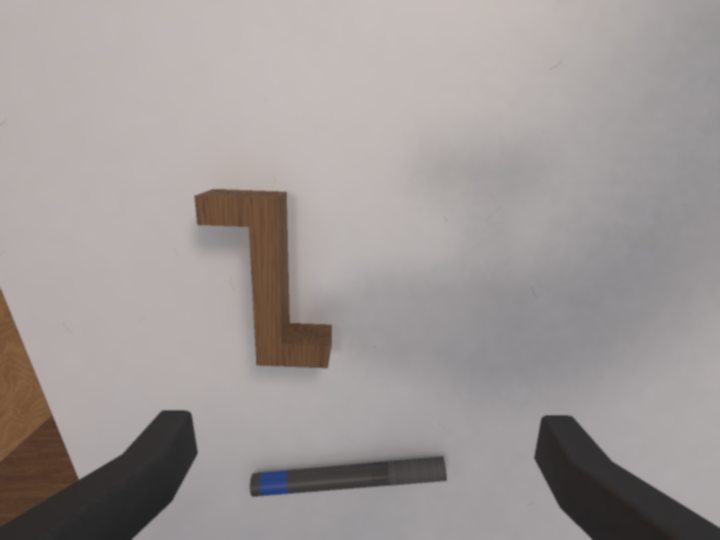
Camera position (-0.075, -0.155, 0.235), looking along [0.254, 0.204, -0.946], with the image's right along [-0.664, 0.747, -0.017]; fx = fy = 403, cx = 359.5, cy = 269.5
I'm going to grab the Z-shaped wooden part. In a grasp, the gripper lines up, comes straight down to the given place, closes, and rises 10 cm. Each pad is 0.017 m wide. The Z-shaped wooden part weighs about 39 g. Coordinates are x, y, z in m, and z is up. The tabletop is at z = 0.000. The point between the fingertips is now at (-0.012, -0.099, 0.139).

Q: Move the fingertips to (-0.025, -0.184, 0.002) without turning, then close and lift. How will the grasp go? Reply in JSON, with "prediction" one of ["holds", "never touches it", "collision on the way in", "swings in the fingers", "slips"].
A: {"prediction": "never touches it"}

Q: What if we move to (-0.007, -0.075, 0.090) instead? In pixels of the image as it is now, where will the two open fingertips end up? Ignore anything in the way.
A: (282, 388) and (519, 391)

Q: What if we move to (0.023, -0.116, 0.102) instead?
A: (149, 396) and (402, 399)
